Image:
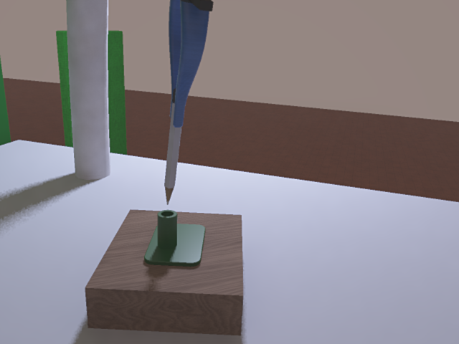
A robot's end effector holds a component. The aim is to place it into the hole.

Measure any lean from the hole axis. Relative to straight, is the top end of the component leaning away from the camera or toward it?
It leans 9.9 degrees toward the camera.
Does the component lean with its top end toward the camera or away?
toward
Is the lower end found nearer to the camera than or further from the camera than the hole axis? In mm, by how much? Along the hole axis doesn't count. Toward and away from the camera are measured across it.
further, 5.5 mm
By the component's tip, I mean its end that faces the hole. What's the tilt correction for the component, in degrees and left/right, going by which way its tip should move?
5.2° right
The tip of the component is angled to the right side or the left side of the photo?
It is angled to the left side.
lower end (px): [167, 204]
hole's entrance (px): [167, 213]
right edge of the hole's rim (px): [173, 213]
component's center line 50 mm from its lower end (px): [172, 155]
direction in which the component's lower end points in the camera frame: [-0.16, 0.87, 0.47]
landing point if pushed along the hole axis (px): [167, 211]
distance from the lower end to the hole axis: 5.5 mm
